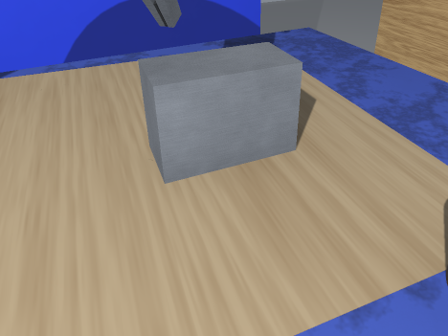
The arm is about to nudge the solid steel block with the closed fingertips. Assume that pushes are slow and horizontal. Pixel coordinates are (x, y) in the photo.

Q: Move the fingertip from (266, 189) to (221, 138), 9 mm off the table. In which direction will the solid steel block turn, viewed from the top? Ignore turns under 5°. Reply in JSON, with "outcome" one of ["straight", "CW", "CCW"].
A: {"outcome": "straight"}
